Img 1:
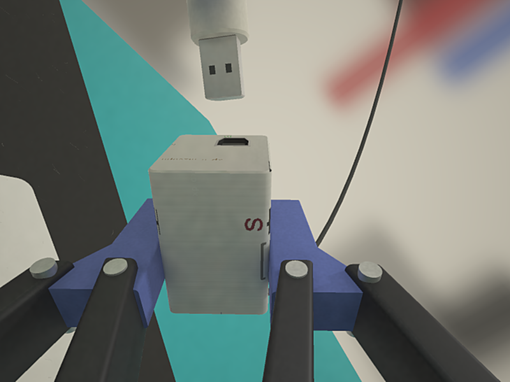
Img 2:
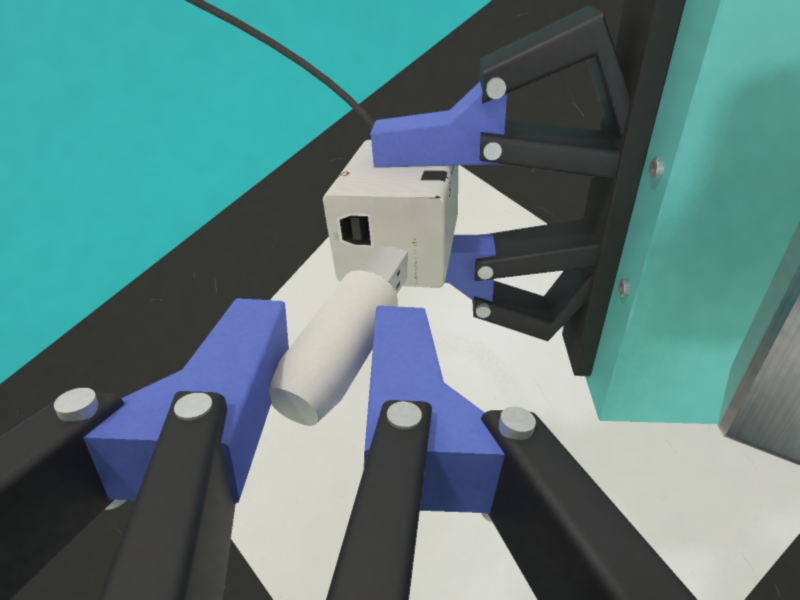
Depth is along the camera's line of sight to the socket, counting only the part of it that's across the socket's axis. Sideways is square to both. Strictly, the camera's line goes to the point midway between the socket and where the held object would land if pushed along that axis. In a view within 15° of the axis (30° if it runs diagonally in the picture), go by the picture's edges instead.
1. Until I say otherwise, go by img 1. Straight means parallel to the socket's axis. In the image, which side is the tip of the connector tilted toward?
Right

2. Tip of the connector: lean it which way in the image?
Left

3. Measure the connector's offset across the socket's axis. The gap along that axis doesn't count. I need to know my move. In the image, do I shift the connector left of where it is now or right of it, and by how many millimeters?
Right of it, 1.3 mm

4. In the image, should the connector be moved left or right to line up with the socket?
Right

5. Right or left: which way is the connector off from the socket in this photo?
It's off to the left.

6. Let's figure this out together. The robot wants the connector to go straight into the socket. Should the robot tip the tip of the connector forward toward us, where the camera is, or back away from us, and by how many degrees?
Back away from us, 13 degrees.

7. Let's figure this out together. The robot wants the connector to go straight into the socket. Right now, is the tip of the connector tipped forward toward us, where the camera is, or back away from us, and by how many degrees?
Forward toward us, 13 degrees.

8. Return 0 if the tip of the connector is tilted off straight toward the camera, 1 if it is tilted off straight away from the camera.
0

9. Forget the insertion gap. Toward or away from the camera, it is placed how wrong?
Too much toward the camera

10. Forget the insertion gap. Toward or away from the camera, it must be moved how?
Away from the camera

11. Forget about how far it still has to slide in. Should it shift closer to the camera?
No
